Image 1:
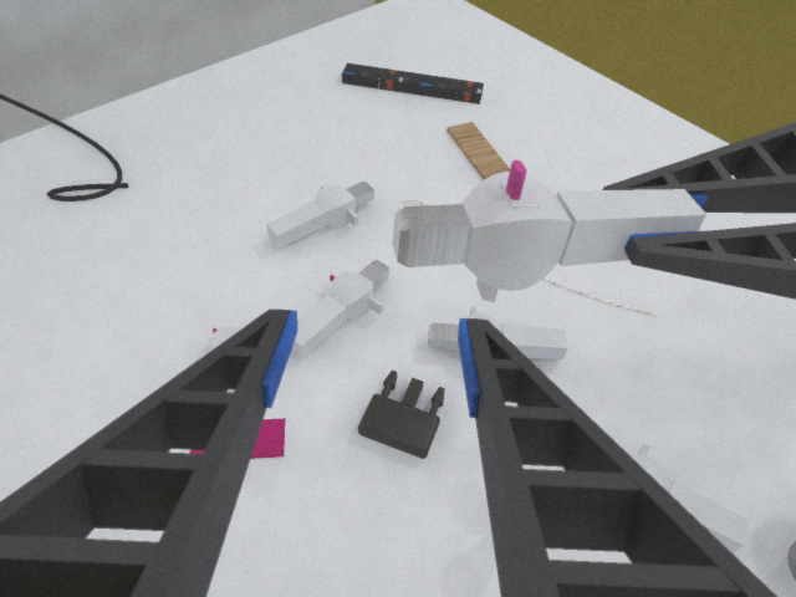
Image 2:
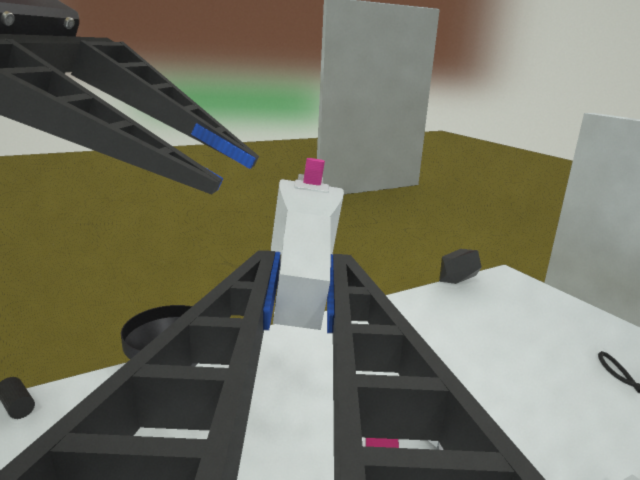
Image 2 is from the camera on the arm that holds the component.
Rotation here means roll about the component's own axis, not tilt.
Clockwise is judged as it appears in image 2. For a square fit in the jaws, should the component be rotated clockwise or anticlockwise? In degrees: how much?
Anticlockwise, 6 degrees

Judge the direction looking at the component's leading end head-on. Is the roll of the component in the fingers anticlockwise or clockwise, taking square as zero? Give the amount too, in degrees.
Anticlockwise, 6 degrees

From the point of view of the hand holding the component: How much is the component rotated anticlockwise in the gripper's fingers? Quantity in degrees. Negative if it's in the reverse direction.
-6

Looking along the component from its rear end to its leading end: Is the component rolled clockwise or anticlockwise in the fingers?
Clockwise
